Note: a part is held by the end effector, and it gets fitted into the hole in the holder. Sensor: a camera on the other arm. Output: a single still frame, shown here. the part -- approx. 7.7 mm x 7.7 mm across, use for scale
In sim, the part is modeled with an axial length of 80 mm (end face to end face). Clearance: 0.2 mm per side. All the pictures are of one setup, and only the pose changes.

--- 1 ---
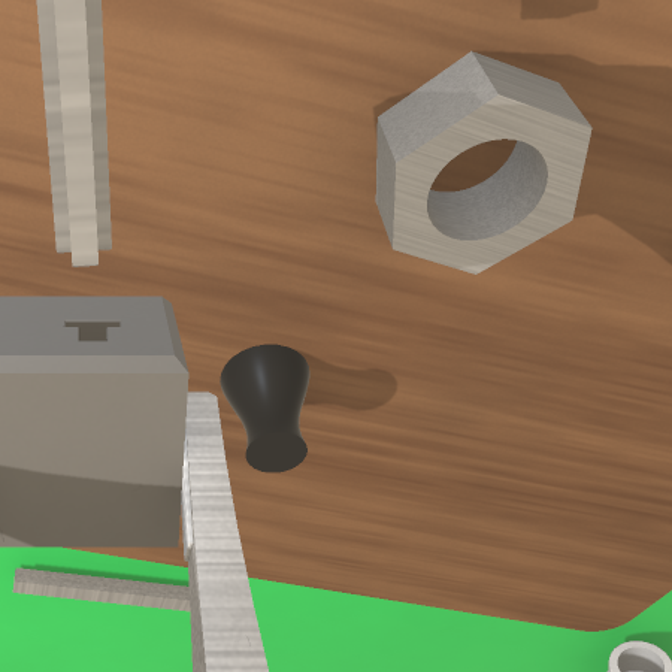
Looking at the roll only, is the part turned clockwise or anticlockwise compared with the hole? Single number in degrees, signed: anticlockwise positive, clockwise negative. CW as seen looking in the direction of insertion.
2
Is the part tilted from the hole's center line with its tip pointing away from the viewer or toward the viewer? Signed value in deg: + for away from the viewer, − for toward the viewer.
4
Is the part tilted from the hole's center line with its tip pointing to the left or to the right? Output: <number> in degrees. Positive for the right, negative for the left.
3
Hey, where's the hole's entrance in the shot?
(93, 330)
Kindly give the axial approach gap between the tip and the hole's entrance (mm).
12 mm

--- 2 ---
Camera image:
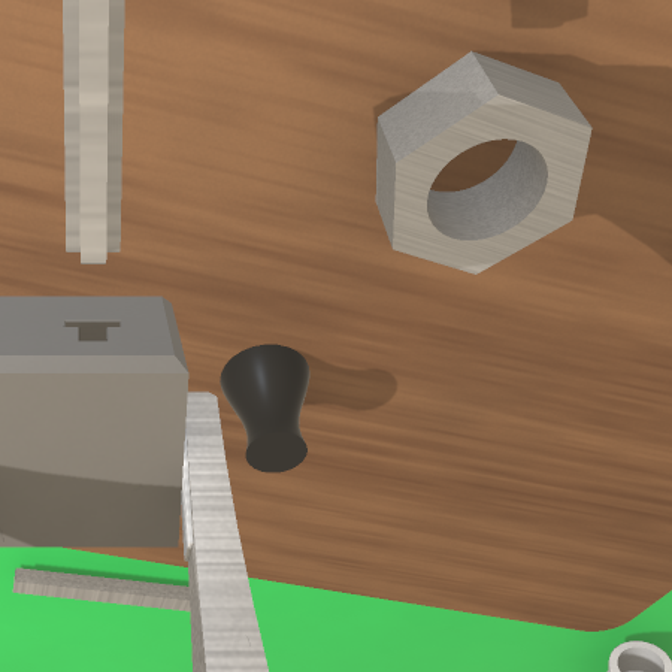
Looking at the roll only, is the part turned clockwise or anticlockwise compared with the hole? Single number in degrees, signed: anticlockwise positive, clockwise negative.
0
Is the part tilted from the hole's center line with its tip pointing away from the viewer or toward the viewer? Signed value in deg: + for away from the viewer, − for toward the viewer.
0
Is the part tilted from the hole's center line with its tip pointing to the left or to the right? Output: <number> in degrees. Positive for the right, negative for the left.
0
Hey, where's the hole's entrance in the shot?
(93, 330)
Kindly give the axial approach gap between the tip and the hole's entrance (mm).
11 mm

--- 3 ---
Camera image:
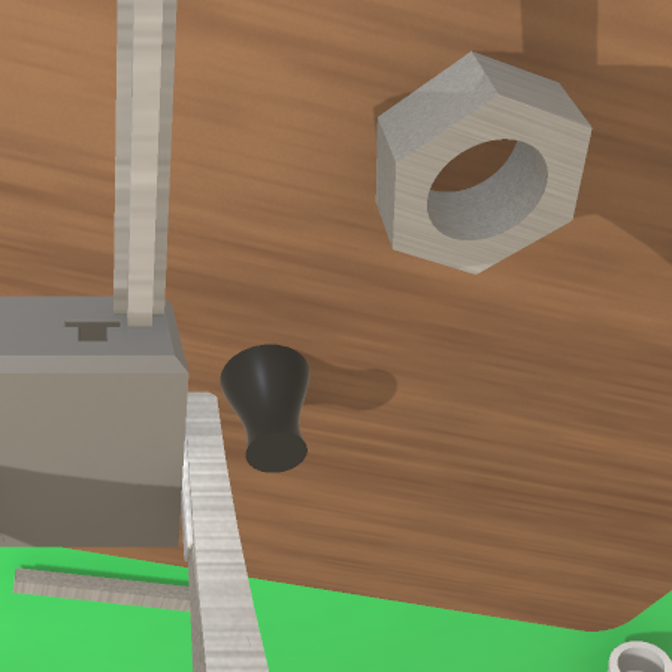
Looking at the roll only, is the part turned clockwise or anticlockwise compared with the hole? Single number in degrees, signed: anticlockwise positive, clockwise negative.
-1
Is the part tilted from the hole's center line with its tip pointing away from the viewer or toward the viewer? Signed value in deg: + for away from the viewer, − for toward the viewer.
-3
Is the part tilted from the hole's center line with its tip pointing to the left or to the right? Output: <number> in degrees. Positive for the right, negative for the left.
0
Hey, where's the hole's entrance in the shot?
(93, 330)
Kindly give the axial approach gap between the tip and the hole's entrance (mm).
0 mm

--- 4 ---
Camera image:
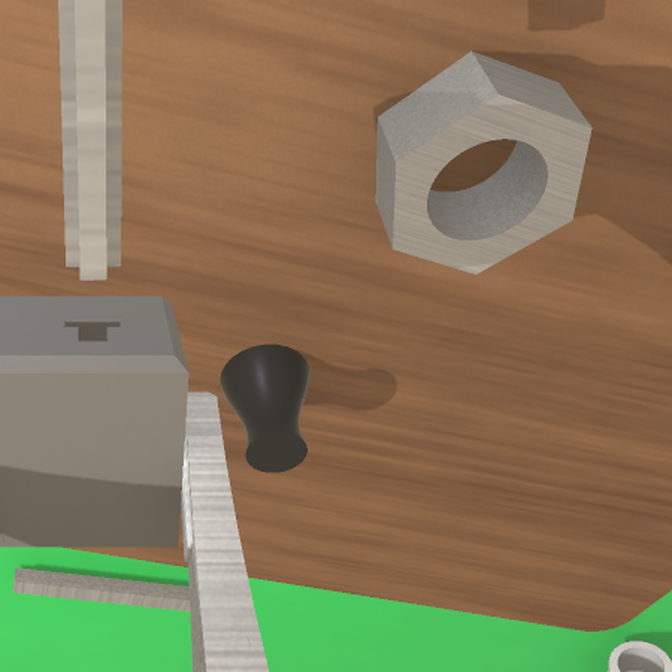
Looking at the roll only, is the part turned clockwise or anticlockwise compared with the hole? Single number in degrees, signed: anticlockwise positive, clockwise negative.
0
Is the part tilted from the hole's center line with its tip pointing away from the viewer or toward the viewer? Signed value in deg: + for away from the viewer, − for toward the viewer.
1
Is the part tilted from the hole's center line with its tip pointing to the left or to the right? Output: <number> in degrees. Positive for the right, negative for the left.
1
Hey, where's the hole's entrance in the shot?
(93, 330)
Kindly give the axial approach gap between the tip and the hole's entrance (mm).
10 mm
